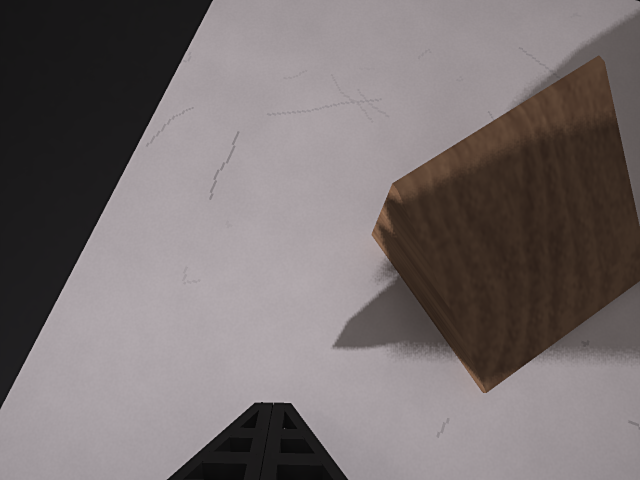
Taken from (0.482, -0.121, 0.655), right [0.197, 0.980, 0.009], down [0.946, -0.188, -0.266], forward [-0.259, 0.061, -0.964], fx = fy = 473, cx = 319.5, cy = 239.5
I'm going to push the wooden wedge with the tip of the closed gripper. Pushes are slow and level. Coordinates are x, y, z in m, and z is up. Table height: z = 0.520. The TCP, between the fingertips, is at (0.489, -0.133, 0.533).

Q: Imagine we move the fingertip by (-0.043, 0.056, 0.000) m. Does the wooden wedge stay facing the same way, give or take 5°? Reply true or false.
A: false
